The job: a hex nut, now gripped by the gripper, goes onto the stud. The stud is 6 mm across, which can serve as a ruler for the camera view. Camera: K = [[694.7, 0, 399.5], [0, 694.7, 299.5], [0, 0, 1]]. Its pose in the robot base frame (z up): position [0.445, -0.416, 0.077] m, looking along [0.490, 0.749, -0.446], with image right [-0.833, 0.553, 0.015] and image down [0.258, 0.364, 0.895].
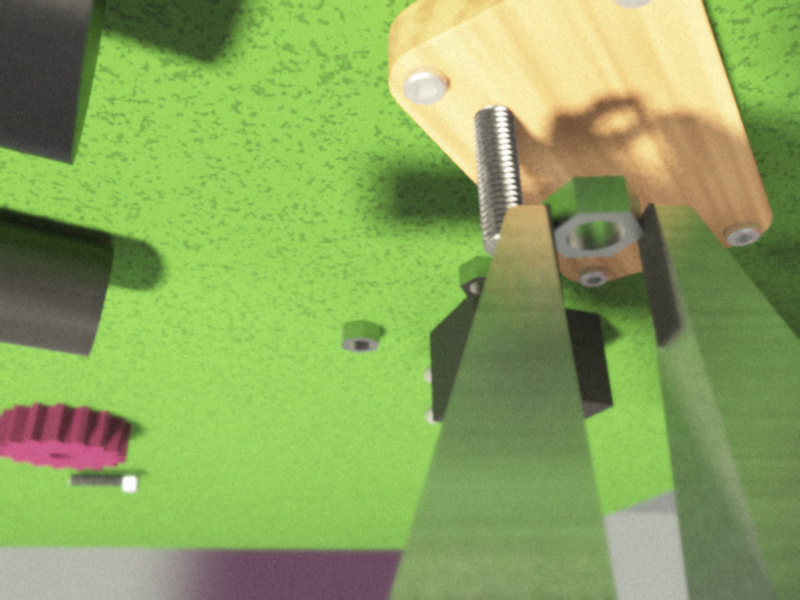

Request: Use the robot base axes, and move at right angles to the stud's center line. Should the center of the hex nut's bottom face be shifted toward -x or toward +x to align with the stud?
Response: +x
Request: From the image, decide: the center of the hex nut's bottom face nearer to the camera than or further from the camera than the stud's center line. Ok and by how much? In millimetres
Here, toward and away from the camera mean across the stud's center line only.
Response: 8.7 mm nearer
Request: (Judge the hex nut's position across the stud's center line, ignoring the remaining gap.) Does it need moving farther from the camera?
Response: Yes.
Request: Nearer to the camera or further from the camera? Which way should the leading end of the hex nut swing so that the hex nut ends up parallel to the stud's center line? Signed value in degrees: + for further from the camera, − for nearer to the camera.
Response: 0
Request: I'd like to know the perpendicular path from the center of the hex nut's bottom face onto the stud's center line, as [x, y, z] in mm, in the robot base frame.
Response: [13.0, 4.7, 0.0]
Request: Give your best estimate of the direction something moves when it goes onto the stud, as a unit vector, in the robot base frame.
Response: [0.00, 0.00, -1.00]
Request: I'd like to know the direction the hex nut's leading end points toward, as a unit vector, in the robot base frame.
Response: [-0.02, 0.00, -1.00]
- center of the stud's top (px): (505, 246)
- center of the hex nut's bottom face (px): (590, 198)
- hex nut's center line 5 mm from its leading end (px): (595, 235)
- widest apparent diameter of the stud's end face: 45 px
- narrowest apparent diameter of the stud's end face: 22 px
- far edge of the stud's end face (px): (508, 257)
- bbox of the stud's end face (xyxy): [483, 235, 528, 257]
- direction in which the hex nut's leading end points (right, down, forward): [0.00, -0.90, 0.43]
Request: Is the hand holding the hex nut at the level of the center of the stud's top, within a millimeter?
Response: yes
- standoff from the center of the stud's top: 0.2 mm
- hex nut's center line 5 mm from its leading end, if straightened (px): (596, 235)
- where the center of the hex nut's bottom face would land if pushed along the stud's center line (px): (589, 196)
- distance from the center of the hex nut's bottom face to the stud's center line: 13.9 mm
